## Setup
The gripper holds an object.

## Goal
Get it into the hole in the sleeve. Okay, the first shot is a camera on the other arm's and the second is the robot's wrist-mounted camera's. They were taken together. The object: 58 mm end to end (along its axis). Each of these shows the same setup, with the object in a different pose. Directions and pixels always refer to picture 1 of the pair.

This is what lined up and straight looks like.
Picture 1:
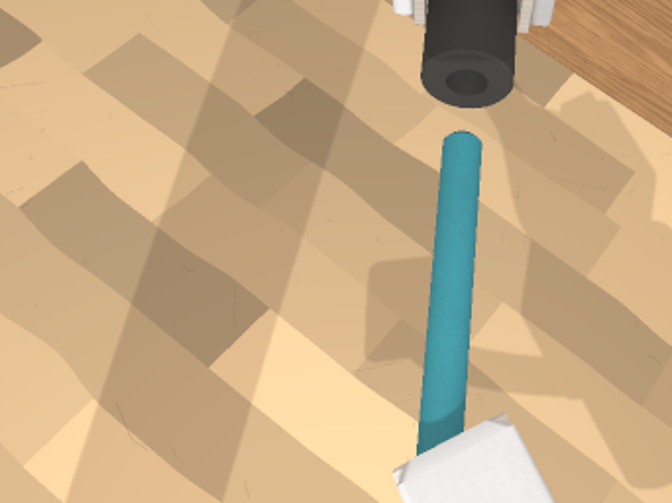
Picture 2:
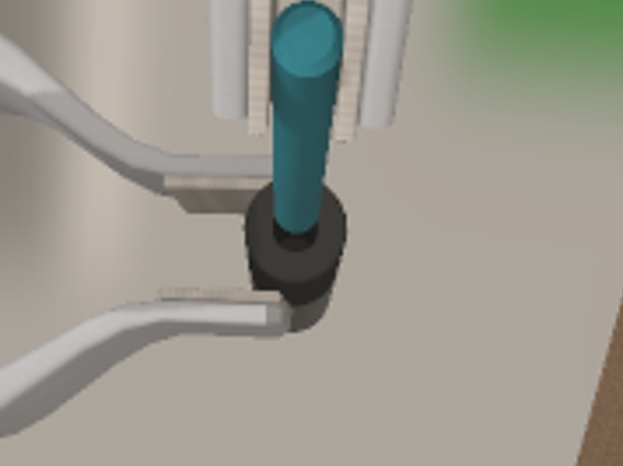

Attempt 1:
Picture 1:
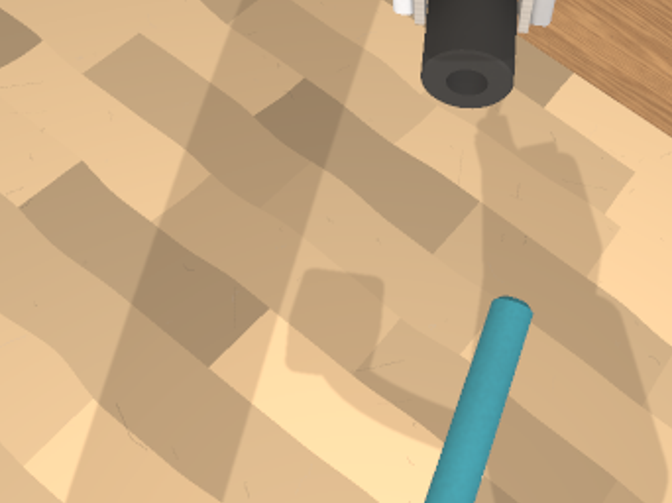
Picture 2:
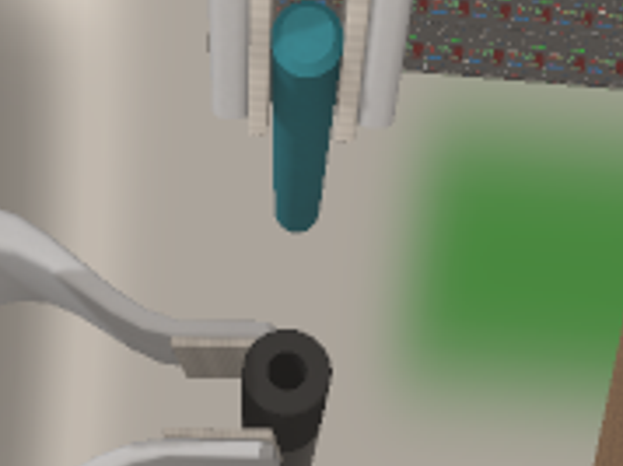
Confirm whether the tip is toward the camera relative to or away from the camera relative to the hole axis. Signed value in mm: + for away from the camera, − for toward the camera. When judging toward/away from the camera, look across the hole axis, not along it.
-0.2

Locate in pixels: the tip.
[514, 302]

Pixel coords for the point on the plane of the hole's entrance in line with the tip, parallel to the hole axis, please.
[523, 84]

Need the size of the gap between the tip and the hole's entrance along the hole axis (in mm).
35.7 mm

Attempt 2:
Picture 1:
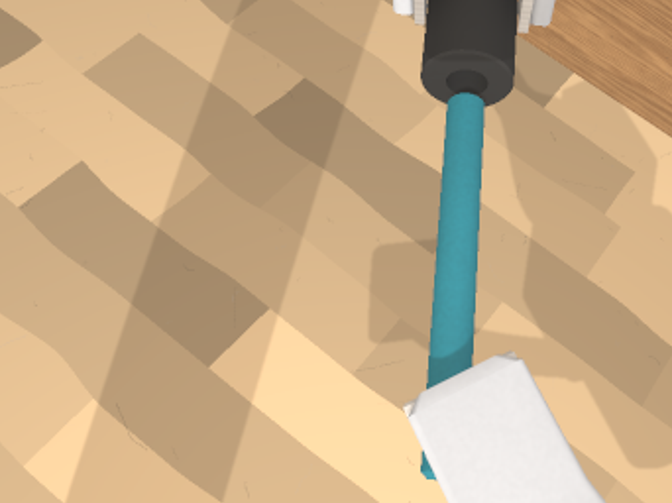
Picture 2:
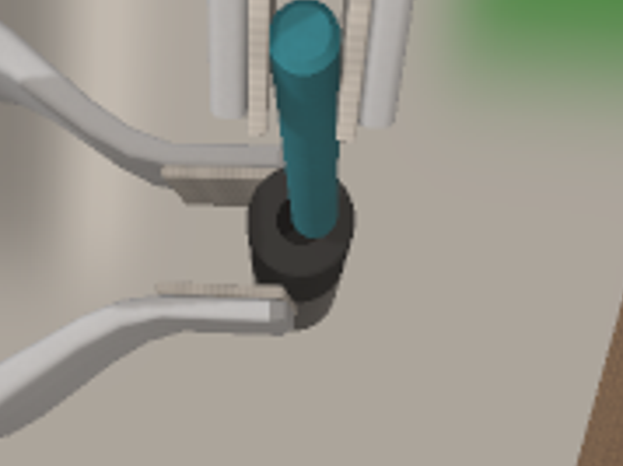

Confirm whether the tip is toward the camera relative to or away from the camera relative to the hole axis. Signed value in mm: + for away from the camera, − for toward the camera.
1.8

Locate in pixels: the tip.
[466, 101]

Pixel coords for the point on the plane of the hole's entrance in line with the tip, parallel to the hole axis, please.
[467, 89]

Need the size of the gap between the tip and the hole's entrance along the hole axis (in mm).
2.1 mm

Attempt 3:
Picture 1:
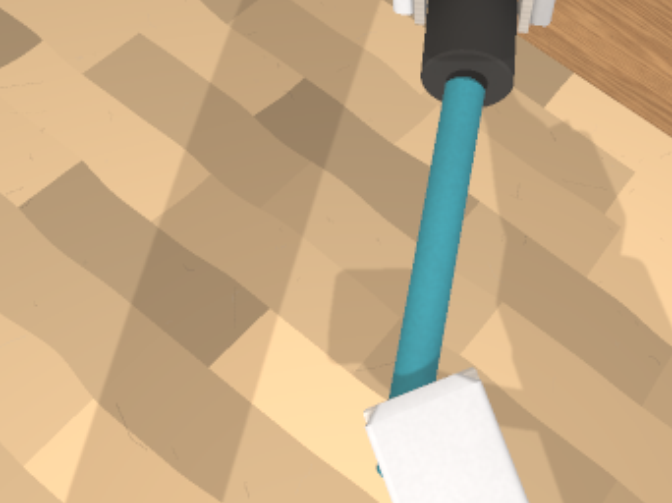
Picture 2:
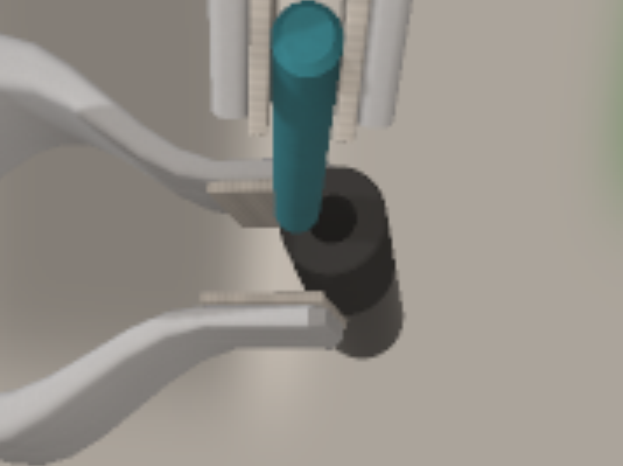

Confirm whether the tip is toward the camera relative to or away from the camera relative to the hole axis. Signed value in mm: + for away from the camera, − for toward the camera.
-4.4

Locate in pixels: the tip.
[466, 83]

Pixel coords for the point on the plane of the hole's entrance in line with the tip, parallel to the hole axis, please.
[467, 65]

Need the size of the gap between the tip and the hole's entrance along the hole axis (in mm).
3.3 mm
